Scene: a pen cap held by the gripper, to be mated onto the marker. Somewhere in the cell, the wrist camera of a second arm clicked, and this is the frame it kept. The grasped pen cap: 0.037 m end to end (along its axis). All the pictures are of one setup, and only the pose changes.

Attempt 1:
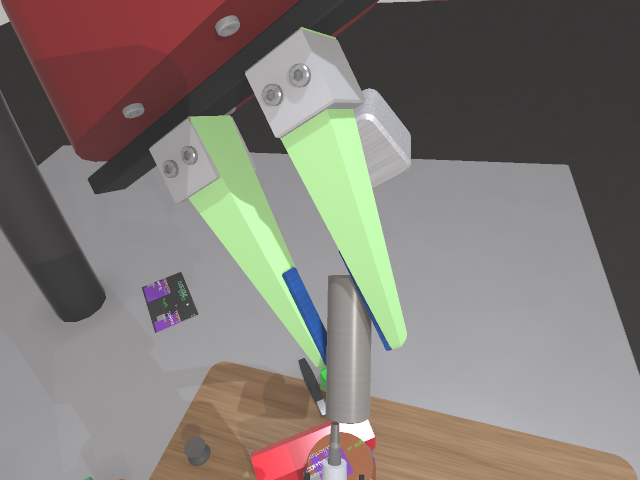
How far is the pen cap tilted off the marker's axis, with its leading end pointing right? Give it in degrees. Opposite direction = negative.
0.0
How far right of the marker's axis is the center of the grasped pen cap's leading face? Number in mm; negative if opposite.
+3
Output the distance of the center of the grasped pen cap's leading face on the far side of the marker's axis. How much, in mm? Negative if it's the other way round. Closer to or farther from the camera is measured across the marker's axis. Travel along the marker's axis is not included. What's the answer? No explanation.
-4

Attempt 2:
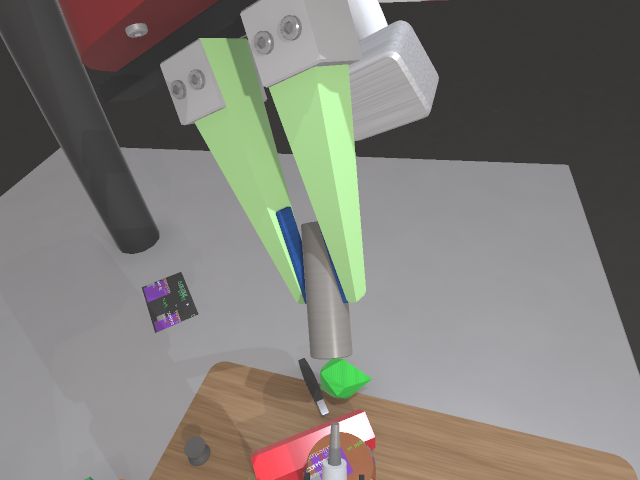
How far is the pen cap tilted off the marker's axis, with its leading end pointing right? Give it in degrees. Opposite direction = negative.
+5.5
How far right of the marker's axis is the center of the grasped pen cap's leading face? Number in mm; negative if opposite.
-1
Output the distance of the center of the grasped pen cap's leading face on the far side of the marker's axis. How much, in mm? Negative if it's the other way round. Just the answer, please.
+1

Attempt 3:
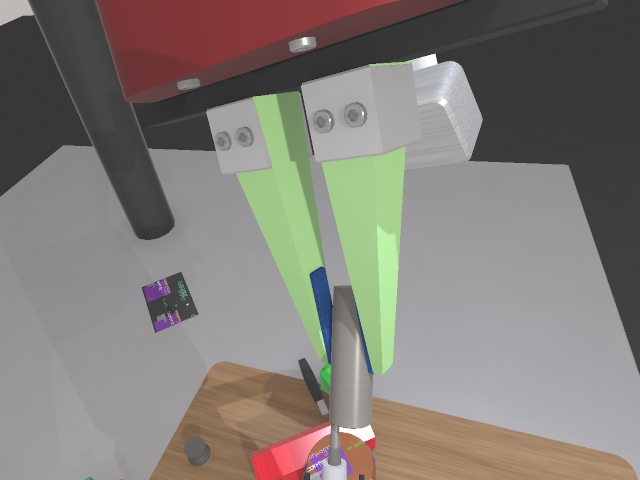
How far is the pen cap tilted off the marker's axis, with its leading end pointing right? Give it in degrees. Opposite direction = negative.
-0.9
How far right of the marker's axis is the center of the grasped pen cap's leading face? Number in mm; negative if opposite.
+4
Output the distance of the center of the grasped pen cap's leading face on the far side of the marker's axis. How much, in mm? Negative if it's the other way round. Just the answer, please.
+1

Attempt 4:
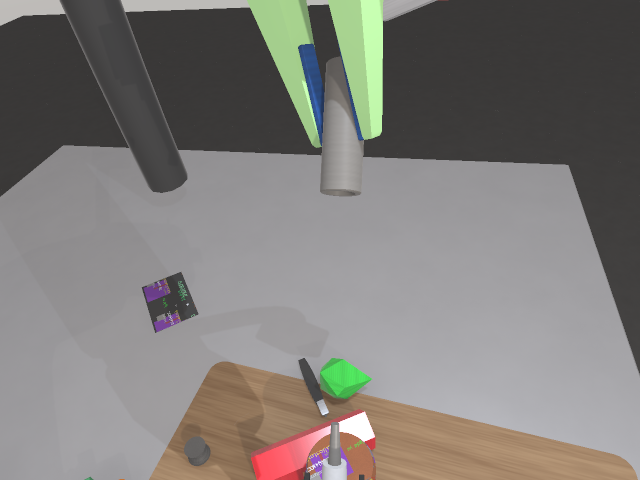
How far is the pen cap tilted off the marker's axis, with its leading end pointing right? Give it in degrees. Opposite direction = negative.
-1.7
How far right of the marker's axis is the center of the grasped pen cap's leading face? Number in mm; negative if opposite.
0
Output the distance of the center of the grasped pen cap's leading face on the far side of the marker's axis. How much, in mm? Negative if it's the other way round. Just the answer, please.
+3

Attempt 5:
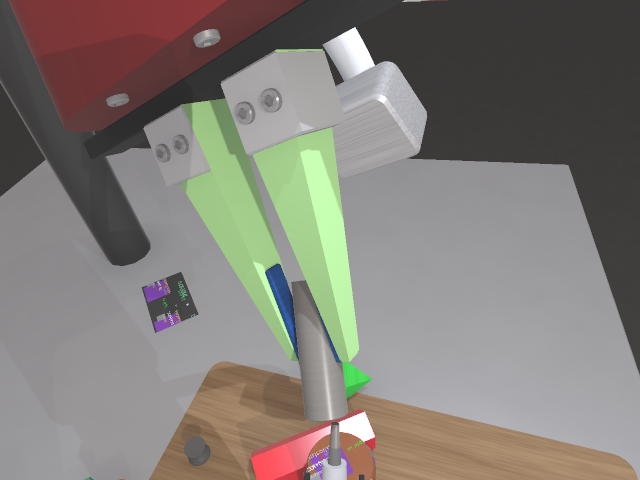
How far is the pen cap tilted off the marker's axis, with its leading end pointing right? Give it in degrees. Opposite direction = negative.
+7.5
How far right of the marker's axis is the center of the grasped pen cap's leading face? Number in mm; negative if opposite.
-2
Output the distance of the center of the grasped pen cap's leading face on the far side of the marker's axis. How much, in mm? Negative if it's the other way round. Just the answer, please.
-1
